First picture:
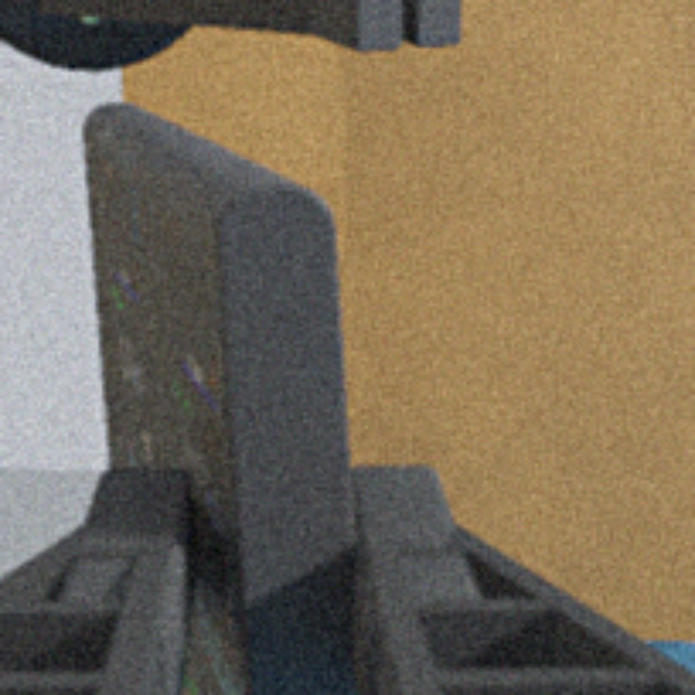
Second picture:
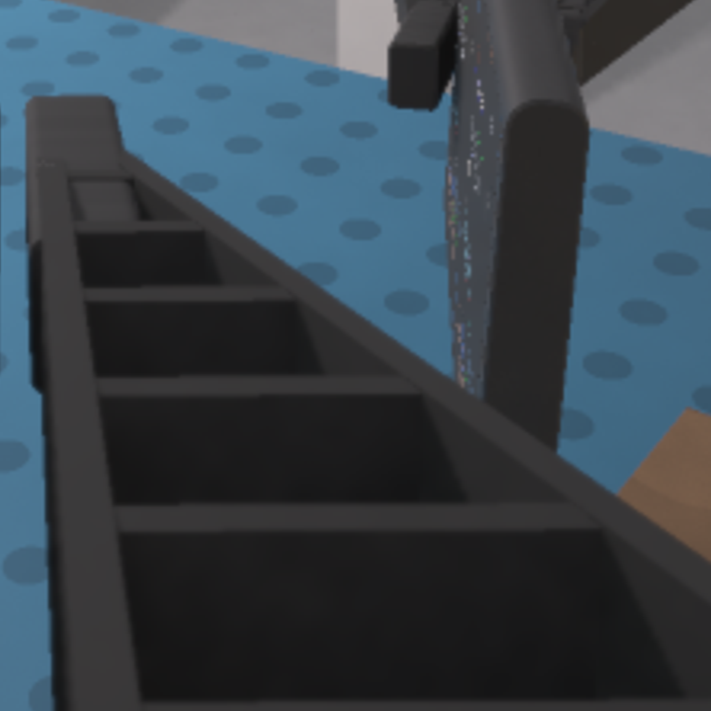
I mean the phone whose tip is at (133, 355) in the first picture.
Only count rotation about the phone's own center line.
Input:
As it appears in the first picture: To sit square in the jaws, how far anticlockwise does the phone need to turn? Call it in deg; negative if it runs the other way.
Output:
-3
